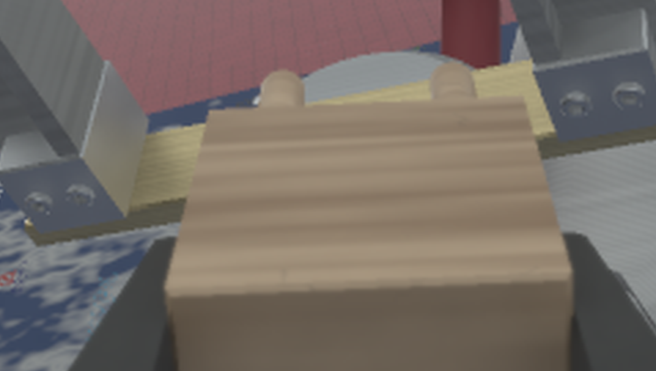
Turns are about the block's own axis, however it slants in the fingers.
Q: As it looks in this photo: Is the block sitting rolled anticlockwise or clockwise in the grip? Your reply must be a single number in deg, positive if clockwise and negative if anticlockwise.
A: -2.1
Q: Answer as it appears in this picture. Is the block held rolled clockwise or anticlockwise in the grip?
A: anticlockwise
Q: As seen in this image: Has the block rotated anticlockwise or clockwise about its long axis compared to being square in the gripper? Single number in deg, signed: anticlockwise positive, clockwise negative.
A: 2.1
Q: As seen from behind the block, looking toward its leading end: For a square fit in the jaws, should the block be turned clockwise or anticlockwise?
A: clockwise
